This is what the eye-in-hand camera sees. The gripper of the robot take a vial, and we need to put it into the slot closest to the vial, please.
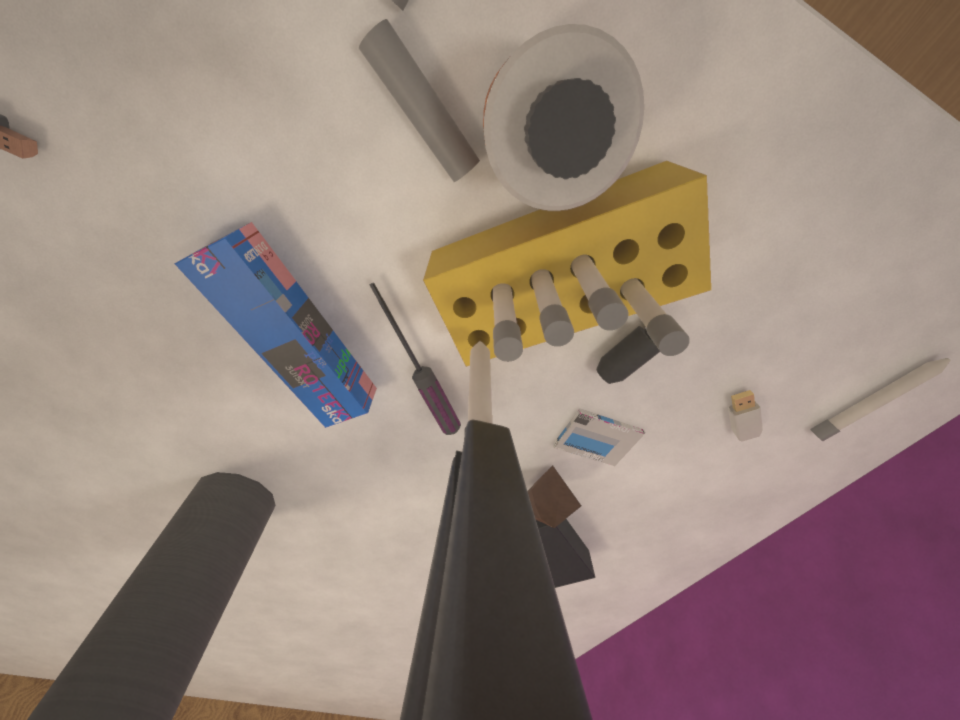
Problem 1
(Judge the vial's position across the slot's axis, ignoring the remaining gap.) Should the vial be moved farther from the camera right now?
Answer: Yes
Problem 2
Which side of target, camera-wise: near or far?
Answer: Near.
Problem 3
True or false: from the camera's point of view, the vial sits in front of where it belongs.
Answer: True
